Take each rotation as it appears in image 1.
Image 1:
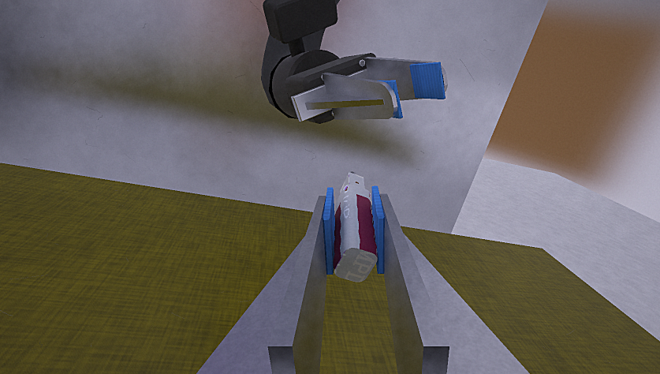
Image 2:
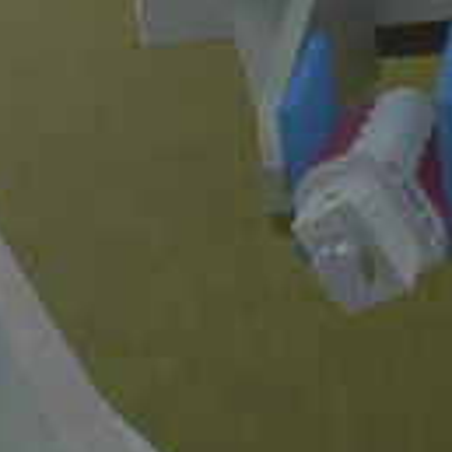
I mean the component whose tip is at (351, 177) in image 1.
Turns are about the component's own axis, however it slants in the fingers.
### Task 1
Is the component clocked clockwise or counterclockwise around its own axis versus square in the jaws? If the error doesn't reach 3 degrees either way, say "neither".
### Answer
Clockwise
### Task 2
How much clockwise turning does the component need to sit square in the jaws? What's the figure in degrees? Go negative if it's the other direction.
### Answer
-25
